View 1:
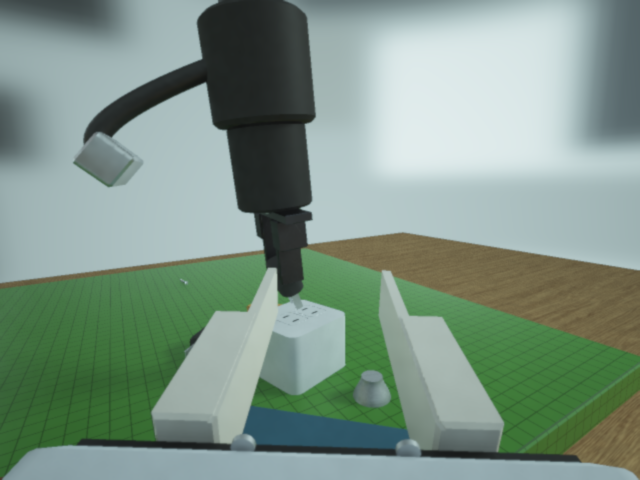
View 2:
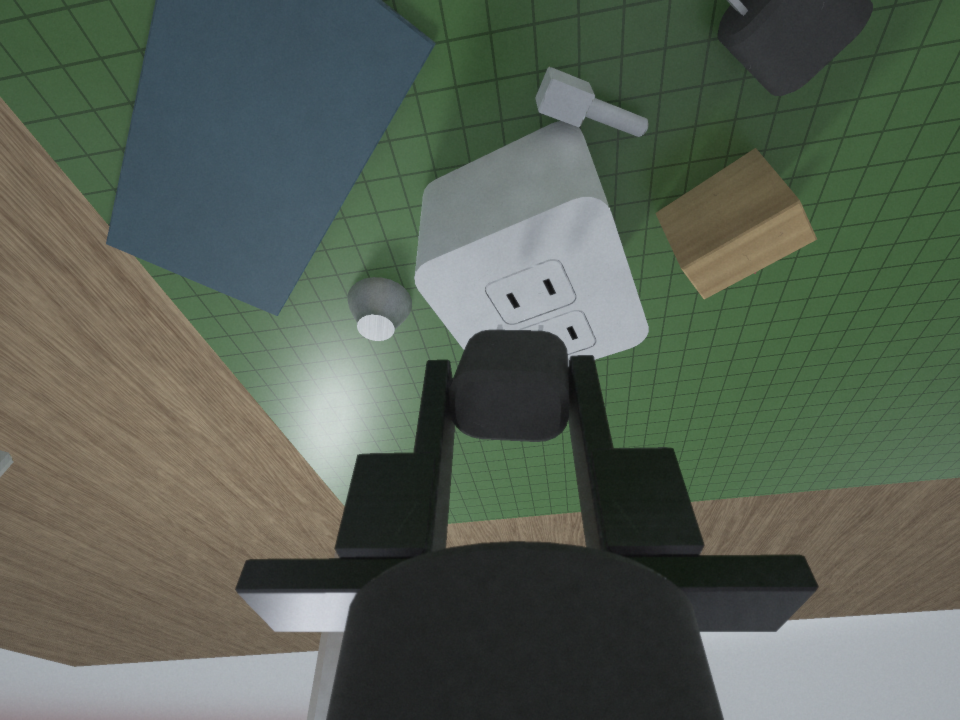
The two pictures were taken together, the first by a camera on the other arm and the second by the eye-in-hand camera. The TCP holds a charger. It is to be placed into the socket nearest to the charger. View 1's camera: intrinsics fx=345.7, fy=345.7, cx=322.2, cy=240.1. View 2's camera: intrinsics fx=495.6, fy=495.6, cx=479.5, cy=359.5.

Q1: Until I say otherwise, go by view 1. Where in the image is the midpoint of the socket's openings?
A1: (290, 318)
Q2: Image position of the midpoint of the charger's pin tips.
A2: (297, 304)
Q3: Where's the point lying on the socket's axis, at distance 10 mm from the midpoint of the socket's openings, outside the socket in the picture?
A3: (290, 307)
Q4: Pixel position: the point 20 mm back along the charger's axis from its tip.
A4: (289, 286)
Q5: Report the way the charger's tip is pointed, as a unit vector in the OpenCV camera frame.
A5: [0.29, 0.85, 0.44]
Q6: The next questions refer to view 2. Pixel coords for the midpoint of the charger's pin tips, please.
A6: (520, 333)
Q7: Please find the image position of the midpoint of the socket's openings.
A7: (531, 294)
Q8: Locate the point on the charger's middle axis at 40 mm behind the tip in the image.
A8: (509, 399)
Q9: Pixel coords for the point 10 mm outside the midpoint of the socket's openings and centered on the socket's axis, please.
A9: (534, 315)
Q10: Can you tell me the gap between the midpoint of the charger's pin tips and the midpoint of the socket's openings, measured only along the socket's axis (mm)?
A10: 13.0 mm
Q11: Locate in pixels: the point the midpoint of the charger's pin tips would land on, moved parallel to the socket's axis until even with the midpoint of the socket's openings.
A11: (517, 305)
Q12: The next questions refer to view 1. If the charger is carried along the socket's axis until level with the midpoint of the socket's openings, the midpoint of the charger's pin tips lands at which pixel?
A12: (297, 319)
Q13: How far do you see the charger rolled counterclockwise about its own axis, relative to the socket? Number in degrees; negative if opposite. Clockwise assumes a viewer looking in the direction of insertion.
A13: -22
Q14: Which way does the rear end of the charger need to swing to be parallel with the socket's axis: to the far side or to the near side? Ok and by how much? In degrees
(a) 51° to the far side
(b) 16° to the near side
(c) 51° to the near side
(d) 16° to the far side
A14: d
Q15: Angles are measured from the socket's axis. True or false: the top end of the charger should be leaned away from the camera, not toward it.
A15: True
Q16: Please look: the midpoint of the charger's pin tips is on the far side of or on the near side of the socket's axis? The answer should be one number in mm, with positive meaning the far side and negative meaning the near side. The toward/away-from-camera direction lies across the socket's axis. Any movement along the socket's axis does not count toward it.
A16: -2.5
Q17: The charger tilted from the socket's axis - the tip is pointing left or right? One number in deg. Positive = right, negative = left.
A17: 17
